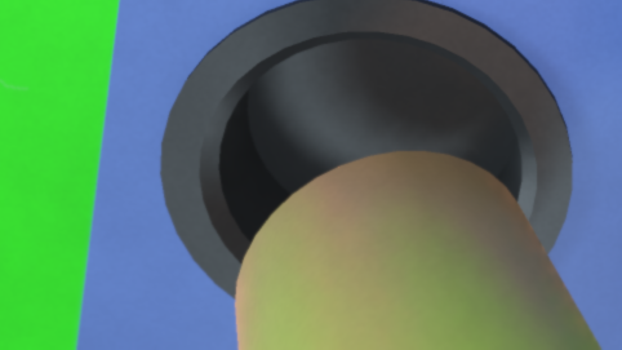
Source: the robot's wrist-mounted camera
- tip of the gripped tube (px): x=391, y=281
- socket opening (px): x=371, y=182
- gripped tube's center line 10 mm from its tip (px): x=407, y=332
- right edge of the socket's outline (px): x=519, y=203
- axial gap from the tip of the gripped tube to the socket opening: 12.1 mm
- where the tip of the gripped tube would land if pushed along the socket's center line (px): x=399, y=225
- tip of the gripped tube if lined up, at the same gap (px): x=360, y=236

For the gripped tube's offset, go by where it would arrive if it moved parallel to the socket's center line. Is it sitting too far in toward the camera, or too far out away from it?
Too far out away from it

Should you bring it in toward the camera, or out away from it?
In toward the camera

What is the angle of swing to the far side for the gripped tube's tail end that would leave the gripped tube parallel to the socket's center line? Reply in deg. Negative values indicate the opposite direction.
+4

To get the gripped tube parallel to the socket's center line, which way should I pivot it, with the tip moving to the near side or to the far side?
near side

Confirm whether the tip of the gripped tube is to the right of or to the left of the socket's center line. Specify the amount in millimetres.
right, 4.8 mm

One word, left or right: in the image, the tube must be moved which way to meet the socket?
left

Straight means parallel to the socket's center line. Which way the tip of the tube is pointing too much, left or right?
It points too much to the left.
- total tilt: 16 degrees
